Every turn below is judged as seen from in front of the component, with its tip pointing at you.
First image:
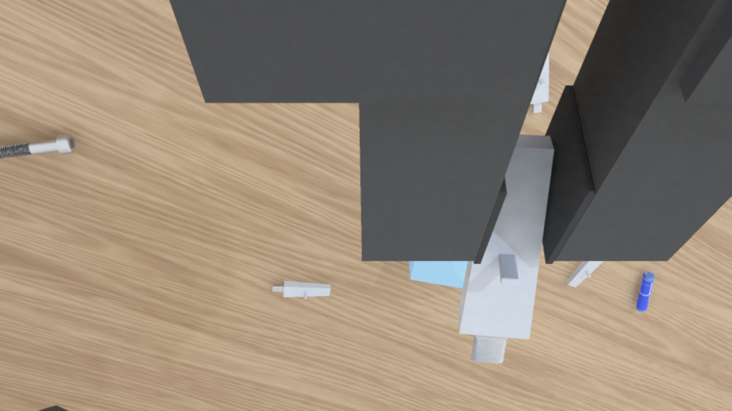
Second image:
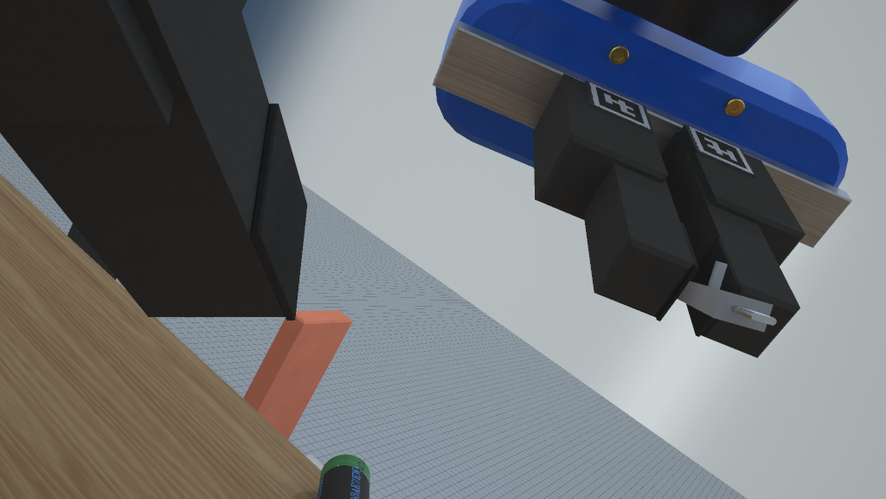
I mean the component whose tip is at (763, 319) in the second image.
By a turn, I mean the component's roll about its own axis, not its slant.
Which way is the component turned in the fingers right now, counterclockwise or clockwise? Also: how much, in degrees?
counterclockwise, 6°
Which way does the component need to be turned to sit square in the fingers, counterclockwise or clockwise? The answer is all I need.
clockwise
